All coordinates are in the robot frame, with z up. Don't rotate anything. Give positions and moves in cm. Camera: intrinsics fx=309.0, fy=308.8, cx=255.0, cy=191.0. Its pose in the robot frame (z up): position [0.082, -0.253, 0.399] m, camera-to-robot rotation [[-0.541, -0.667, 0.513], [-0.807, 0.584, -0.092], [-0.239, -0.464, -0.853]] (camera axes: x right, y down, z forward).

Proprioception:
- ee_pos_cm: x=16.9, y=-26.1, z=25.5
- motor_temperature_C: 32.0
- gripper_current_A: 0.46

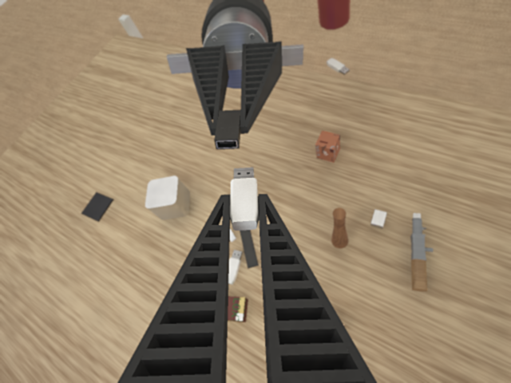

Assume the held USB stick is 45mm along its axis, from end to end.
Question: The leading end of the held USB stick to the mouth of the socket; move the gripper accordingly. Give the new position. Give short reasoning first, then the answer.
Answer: Now at x=16.9, y=-26.1, z=25.5
Move by x=2.6, y=-0.2, z=-0.2
x: 16.9 + 2.6 = 19.5
y: -26.1 - 0.2 = -26.3
z: 25.5 - 0.2 = 25.3
Answer: x=19.5, y=-26.3, z=25.3
